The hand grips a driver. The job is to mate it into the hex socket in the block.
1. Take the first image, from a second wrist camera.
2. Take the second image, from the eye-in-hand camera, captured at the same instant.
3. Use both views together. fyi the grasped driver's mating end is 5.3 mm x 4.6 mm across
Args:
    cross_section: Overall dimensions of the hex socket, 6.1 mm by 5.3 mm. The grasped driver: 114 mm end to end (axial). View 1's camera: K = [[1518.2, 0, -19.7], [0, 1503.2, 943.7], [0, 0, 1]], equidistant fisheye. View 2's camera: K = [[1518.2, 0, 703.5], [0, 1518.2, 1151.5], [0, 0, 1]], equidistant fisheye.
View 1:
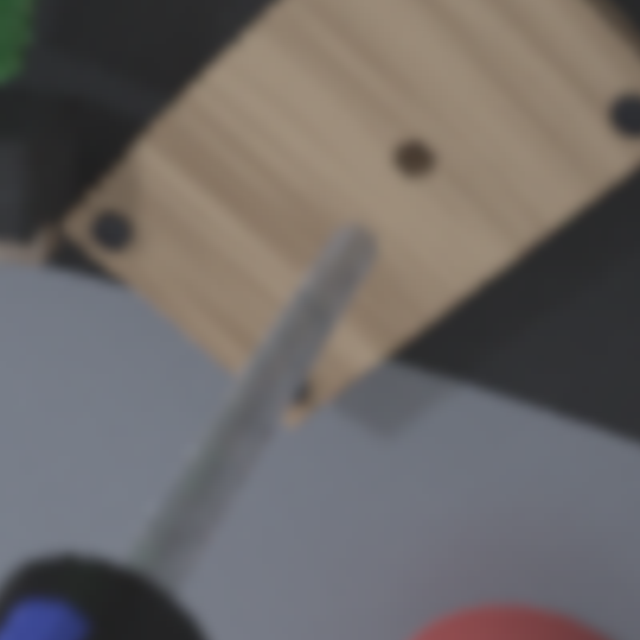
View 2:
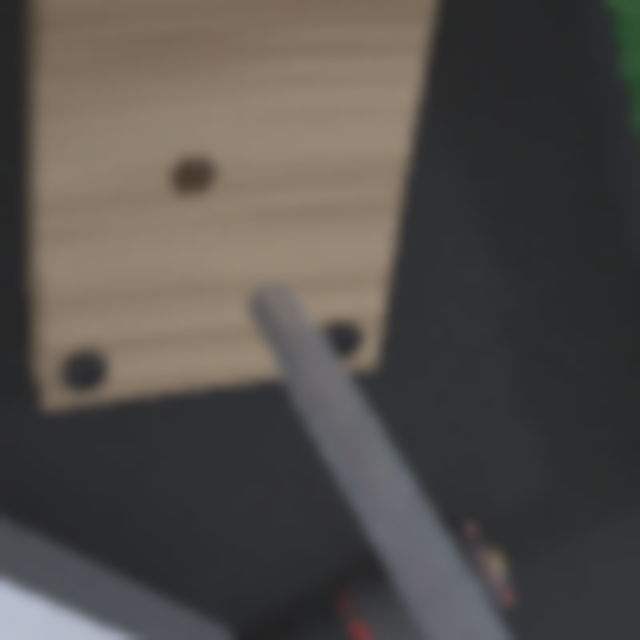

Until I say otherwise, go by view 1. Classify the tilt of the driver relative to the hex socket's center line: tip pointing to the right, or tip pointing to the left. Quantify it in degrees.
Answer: right, 4°
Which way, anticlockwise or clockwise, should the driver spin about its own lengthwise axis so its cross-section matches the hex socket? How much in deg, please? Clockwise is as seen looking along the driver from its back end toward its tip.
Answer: Hard to tell from this view: probably between 35° clockwise and 5° anticlockwise. I'd look again from closer, or from another side.
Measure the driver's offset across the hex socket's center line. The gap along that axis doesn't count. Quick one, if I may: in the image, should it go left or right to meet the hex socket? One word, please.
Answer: right
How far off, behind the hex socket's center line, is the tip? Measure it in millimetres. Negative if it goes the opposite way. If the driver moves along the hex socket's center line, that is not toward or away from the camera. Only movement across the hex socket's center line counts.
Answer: -1
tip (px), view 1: [357, 241]
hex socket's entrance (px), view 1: [414, 160]
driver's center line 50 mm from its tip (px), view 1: [211, 475]
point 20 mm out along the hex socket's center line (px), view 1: [390, 220]
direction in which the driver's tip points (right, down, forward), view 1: [0.42, -0.73, 0.53]
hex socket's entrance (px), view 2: [193, 176]
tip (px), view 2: [269, 300]
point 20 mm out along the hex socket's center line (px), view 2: [225, 256]
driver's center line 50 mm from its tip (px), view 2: [446, 601]
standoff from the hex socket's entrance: 30 mm
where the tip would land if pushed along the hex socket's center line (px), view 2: [215, 173]
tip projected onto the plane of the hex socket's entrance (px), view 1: [398, 147]
